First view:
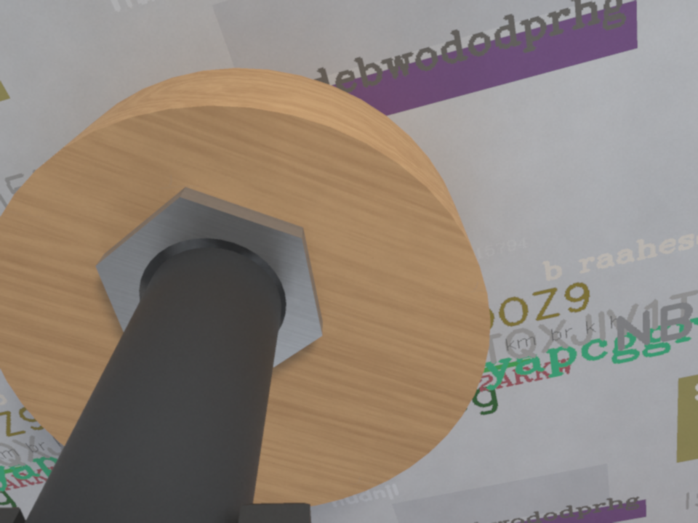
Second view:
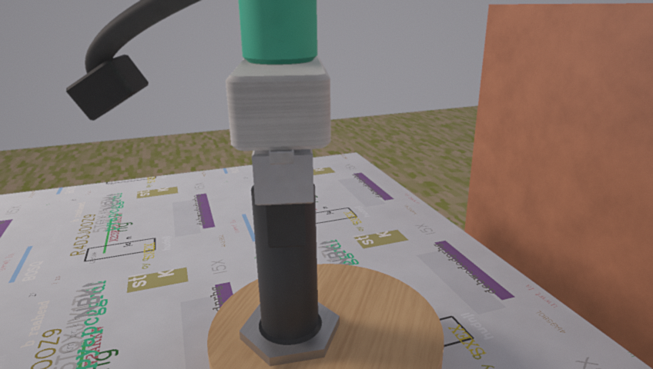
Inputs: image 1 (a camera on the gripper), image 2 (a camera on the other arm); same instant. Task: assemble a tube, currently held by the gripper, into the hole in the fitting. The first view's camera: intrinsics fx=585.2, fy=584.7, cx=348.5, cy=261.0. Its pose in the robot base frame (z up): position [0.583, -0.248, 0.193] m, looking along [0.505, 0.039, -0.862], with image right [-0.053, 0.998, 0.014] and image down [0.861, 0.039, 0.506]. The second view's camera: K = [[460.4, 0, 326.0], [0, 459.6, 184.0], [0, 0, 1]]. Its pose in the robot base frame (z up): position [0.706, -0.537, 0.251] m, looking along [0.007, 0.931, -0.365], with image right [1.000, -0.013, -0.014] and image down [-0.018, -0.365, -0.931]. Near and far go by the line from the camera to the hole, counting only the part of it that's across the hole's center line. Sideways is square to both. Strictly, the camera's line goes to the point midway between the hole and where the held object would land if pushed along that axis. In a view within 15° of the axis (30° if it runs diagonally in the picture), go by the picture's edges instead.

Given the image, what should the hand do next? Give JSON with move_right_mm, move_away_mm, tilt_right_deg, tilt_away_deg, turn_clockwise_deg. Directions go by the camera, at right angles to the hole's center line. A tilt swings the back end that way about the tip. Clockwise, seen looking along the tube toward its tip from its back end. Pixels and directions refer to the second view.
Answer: {"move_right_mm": 0.1, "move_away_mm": -0.9, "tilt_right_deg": 0, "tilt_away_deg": 0, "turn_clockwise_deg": 0}
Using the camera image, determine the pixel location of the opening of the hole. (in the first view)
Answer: (213,302)
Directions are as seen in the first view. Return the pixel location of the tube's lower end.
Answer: (215,305)
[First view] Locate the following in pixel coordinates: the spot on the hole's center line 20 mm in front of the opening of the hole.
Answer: (199,345)
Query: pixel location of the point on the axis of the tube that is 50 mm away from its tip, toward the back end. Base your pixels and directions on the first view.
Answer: (173,435)
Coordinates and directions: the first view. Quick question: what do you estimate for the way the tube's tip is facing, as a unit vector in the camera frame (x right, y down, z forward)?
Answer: [-0.01, -0.51, 0.86]
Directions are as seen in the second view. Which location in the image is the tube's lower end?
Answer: (290,320)
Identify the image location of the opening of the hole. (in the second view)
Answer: (290,323)
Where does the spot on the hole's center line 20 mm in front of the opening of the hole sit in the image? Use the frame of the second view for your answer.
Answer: (289,298)
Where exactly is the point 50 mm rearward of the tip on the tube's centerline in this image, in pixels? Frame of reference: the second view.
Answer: (286,256)
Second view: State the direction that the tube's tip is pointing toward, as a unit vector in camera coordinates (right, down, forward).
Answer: [0.01, 0.93, 0.37]
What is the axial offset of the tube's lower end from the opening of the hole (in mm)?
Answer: 1.7 mm
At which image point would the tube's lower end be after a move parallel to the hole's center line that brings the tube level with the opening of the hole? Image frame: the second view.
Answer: (290,322)
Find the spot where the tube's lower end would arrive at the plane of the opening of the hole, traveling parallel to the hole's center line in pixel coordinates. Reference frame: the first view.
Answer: (216,301)
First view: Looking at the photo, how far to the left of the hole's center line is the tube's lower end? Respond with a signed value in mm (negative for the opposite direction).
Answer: -0.7
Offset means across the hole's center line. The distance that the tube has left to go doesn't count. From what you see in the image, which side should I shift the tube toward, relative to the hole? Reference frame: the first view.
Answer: The left
